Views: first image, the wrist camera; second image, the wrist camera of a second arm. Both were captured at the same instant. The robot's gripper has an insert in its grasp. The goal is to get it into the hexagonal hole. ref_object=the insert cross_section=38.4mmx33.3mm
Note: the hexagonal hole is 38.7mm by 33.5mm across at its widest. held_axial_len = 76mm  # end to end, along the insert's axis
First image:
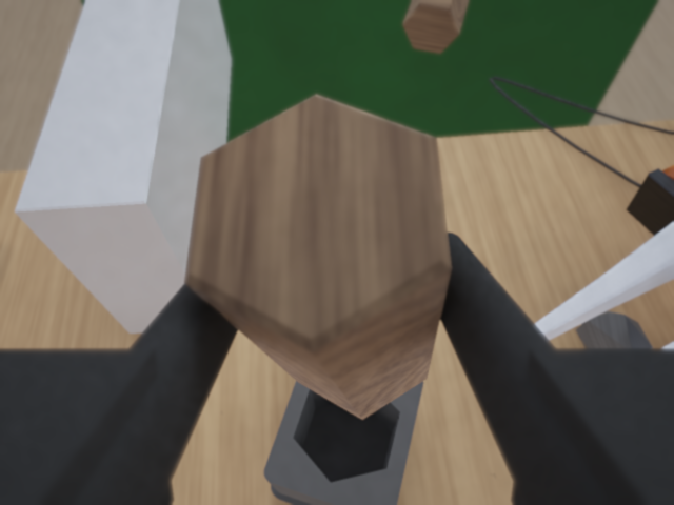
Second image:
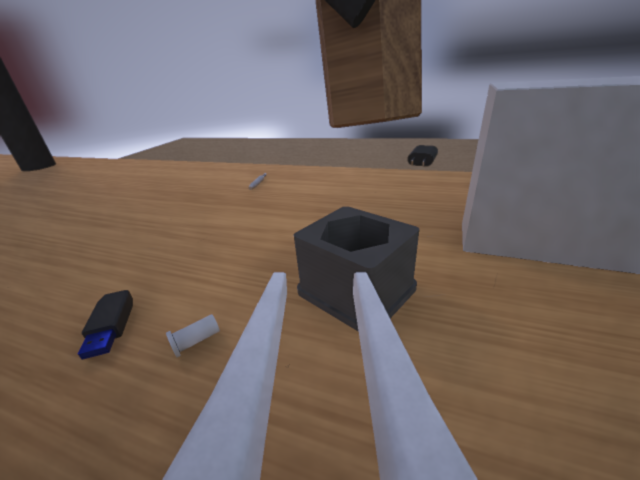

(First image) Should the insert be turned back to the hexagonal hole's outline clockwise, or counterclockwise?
clockwise

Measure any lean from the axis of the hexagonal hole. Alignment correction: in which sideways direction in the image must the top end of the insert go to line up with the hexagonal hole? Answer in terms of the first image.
Right

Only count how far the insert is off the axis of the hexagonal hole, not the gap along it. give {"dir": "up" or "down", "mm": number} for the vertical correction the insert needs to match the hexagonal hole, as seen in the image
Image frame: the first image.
{"dir": "down", "mm": 8.9}

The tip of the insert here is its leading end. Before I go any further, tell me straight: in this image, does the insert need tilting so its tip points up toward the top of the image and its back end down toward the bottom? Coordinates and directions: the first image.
No

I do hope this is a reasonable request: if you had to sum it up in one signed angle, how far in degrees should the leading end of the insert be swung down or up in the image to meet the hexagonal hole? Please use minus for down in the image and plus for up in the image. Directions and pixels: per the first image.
-7°

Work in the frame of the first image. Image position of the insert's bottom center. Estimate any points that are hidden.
(360, 344)

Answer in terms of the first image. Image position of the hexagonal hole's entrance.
(347, 425)

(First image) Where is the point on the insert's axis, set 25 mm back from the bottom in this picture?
(351, 317)

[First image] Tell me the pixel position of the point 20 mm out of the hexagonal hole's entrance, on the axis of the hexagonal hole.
(347, 410)

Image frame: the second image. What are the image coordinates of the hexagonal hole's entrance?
(355, 231)

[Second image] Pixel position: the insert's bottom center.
(372, 122)

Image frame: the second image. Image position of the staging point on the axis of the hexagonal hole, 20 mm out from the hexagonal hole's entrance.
(355, 195)

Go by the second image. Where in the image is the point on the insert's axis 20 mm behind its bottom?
(369, 66)

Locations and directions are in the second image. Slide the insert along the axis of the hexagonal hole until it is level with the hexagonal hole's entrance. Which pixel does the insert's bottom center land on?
(370, 237)

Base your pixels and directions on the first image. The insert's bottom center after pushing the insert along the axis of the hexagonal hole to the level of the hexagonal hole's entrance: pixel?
(356, 399)
